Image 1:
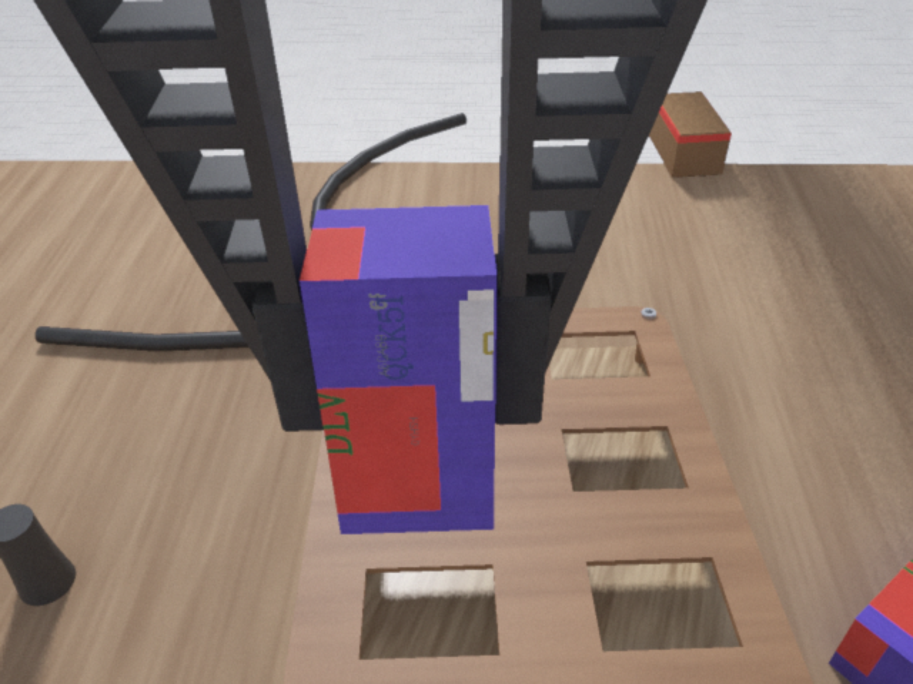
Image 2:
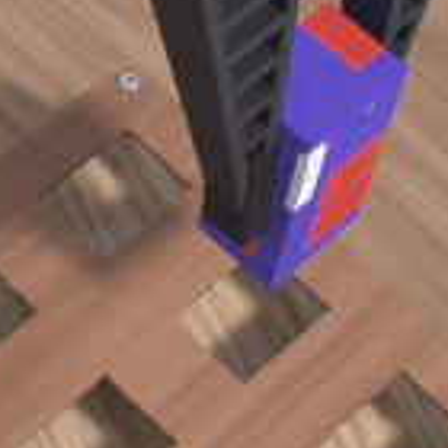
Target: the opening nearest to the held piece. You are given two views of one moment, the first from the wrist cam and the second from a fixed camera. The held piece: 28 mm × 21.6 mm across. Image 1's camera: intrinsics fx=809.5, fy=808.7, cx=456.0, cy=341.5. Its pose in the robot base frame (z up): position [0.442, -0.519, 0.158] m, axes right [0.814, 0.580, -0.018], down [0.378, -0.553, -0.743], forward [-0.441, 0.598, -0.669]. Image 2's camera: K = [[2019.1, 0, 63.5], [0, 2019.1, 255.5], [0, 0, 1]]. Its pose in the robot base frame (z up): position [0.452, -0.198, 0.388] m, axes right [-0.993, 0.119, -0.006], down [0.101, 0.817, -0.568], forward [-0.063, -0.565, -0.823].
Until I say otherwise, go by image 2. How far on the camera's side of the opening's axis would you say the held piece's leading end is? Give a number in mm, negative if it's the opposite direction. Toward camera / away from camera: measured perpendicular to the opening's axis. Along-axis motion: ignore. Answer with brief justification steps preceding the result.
Image 2: tip at (277, 221), opening at (252, 313)
Image 1: tip at (418, 488), opening at (429, 609)
Let g be the gap along the axis, d the offset away from image 2's camera, and s the offset to the right in image 2
s ≈ 0.0 mm
In image 2 it looks 20.6 mm out along the axis: 0.51 g + 0.86 d = 20.6
In image 1 it looks 22.4 mm out along the axis: 0.57 g - 0.37 d + 0.73 s = 22.4
Solving: g = 39.6 mm, d = 0.5 mm
Final answer: -0.5
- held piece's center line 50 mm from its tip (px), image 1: (402, 266)
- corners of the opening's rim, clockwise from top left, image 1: (365, 568), (493, 564), (499, 655), (358, 659)
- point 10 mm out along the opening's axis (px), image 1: (427, 581)
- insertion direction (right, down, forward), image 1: [0.02, 0.80, 0.60]
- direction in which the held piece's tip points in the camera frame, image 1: [0.02, 0.80, 0.60]
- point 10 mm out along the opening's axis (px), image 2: (258, 291)
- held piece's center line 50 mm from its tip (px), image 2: (315, 86)
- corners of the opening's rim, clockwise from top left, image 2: (171, 317), (259, 244), (331, 308), (244, 384)
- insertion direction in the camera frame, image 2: [-0.06, 0.51, 0.86]
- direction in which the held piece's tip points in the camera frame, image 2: [-0.06, 0.51, 0.86]
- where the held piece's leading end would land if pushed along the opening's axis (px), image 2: (252, 310)
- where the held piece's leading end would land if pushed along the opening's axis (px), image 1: (426, 610)
